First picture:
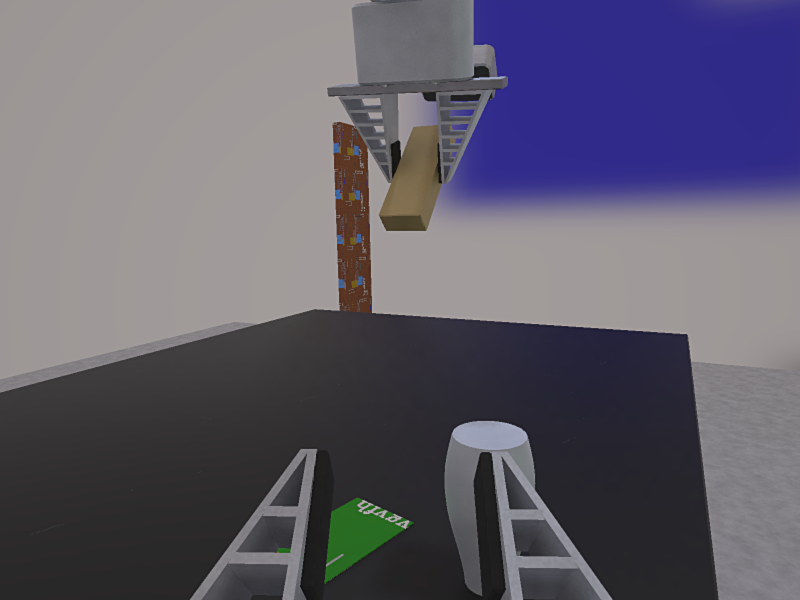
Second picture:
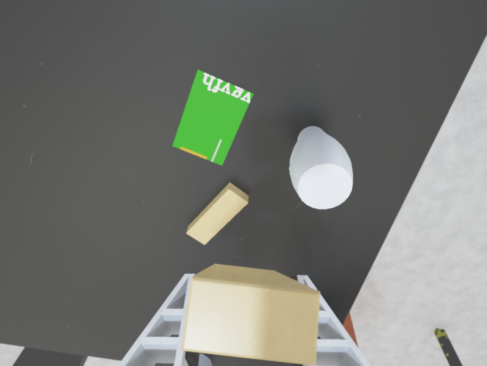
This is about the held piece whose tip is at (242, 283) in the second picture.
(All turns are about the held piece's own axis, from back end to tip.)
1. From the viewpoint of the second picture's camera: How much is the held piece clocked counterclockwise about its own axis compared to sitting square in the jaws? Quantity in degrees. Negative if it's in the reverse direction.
-6

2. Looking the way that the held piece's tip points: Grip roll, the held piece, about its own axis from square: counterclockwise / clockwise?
clockwise

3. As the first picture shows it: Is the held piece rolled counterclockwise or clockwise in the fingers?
counterclockwise

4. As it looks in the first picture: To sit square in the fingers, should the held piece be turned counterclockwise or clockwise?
clockwise
